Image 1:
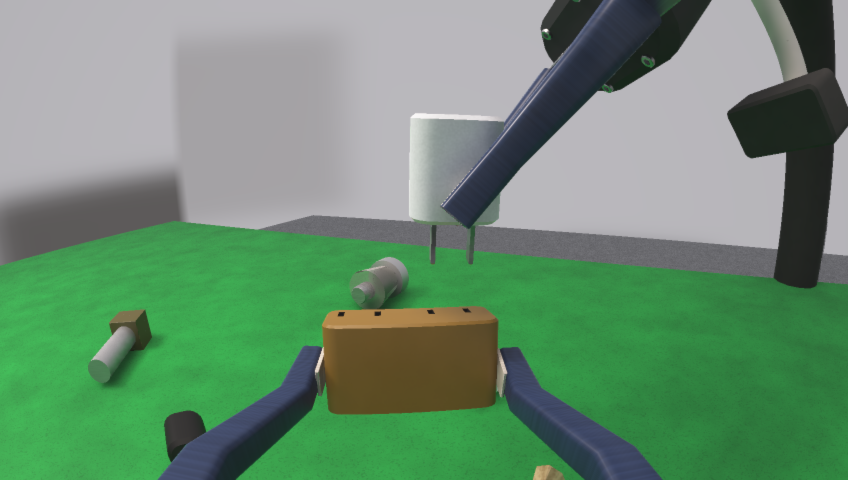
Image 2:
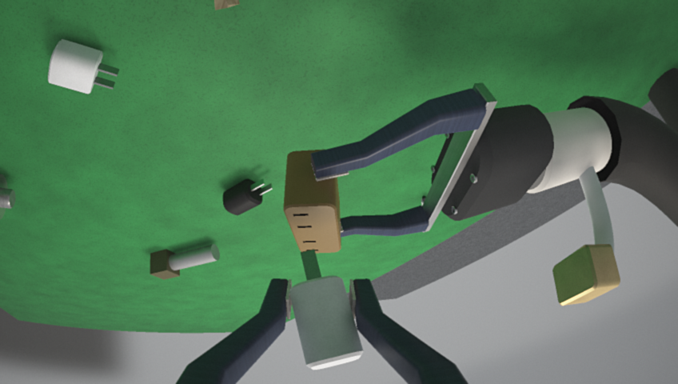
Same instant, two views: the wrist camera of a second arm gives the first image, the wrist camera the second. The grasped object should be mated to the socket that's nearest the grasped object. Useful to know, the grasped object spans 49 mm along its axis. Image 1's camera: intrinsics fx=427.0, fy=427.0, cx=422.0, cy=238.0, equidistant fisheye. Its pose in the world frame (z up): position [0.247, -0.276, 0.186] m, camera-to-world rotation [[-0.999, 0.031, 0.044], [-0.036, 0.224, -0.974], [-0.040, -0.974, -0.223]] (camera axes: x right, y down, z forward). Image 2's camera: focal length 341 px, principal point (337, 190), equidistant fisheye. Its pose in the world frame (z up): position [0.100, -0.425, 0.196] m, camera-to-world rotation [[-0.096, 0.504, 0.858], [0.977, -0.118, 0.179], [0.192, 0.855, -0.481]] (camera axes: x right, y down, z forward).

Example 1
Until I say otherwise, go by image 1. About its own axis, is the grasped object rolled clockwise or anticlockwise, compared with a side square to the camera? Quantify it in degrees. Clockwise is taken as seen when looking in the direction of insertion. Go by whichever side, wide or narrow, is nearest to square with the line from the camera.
7° anticlockwise
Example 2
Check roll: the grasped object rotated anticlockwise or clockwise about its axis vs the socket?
Clockwise
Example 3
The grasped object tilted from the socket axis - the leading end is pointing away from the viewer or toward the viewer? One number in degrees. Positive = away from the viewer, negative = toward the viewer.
13
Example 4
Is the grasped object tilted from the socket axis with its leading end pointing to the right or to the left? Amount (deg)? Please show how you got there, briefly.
Leading end at (450, 261)
30 mm back along its center line: (454, 173)
If it were straight, that would be at (449, 172)
The difference has a component of 4.4 px to the right
At about 3.03 px/mm, that's 4.4 / 3.03 = 1.5 mm
Its tail end leans asin(1.5 / 30) = 3° that way, so its leading end points to the left
Final answer: 3° left
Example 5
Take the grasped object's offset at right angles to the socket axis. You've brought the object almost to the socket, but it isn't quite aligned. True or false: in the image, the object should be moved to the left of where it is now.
True
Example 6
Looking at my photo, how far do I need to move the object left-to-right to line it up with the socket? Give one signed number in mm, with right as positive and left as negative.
-0.8 mm
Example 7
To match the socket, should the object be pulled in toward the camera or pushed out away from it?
Pushed out
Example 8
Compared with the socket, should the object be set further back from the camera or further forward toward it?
Further back
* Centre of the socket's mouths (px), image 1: (448, 311)
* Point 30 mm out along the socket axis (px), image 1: (448, 225)
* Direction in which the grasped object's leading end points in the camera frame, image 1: [-0.02, 0.96, 0.28]
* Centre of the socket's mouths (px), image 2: (302, 221)
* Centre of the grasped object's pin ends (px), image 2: (308, 256)
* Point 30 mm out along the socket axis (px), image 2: (301, 282)
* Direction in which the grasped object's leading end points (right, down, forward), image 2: [-0.25, -0.81, 0.52]
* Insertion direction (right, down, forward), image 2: [-0.02, -0.85, 0.52]
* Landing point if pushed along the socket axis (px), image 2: (309, 220)
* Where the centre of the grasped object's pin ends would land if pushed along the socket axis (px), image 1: (451, 313)
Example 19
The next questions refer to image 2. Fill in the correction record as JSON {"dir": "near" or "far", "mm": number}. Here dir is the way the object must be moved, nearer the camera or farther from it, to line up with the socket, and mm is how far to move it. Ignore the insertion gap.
{"dir": "far", "mm": 0.7}
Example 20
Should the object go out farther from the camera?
Yes
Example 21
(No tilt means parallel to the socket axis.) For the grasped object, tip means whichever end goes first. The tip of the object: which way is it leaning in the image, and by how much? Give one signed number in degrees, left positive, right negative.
13°
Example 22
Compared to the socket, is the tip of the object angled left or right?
Left.
